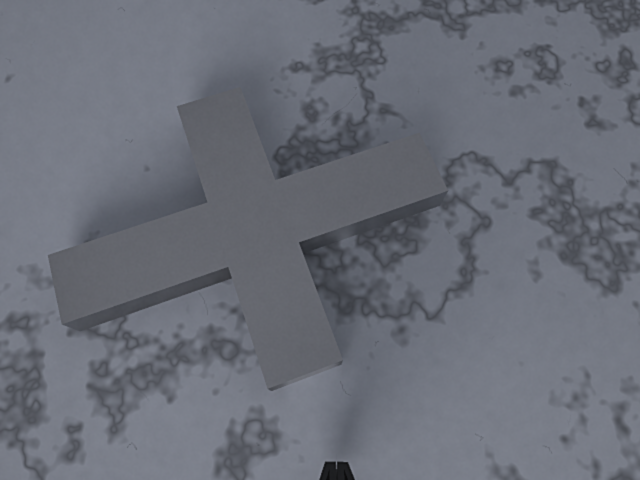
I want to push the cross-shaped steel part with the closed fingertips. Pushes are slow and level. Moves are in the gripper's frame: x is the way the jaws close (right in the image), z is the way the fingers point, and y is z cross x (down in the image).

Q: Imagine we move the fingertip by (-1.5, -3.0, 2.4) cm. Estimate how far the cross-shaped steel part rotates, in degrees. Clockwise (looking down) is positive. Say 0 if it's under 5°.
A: 0
